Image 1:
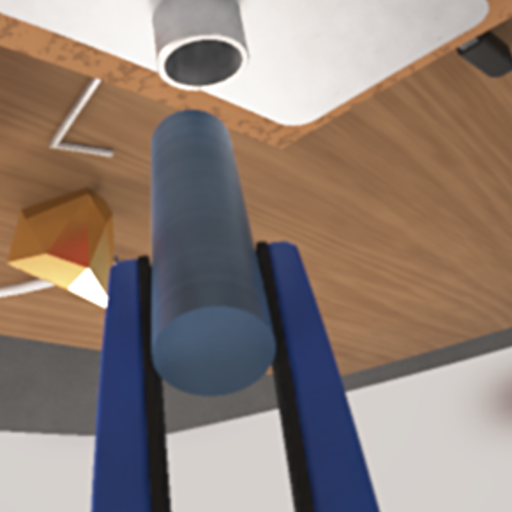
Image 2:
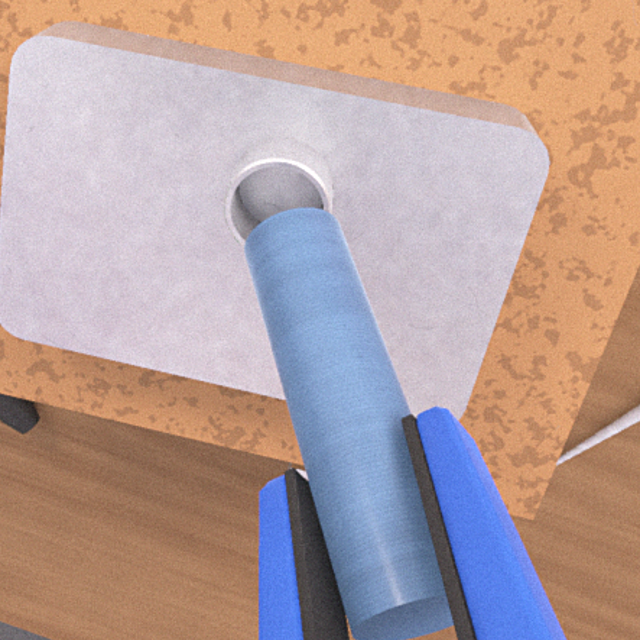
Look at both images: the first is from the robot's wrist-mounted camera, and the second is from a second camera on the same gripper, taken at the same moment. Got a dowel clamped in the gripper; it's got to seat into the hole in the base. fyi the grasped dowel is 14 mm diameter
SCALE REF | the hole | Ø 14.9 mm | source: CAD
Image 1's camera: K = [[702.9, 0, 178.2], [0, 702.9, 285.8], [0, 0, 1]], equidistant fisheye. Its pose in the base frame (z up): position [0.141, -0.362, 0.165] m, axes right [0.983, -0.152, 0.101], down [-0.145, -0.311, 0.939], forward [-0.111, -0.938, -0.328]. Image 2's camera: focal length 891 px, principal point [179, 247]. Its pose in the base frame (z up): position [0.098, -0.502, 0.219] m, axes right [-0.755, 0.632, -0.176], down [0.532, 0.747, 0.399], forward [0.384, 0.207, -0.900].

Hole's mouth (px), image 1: [203, 63]
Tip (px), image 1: [191, 145]
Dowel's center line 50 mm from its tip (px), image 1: [212, 342]
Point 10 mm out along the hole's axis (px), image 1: [210, 108]
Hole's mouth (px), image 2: [276, 211]
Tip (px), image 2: [292, 241]
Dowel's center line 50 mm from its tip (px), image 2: [410, 600]
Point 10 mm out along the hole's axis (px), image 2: [271, 235]
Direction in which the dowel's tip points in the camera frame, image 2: [-0.17, -0.76, 0.63]
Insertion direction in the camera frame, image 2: [0.18, -0.40, 0.90]
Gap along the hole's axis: 17.4 mm
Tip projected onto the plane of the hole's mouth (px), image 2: [299, 198]
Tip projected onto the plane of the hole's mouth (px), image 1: [180, 66]
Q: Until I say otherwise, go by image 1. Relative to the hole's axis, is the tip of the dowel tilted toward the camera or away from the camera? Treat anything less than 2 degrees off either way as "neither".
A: Away
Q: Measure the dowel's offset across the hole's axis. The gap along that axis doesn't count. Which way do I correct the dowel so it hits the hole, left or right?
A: right
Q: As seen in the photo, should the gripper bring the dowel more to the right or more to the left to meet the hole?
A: It should bring it more to the right.
